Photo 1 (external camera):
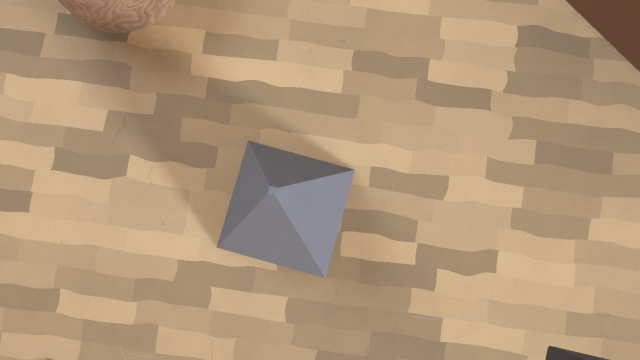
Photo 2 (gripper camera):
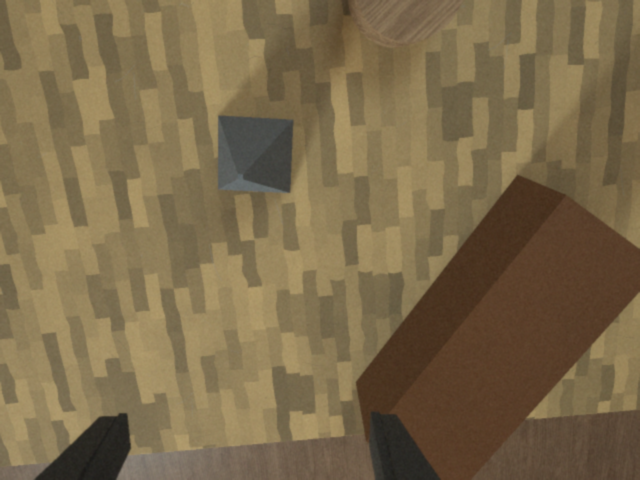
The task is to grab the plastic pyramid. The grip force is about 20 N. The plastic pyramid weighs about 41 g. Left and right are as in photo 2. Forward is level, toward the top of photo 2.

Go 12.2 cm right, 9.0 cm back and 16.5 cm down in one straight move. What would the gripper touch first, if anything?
The box
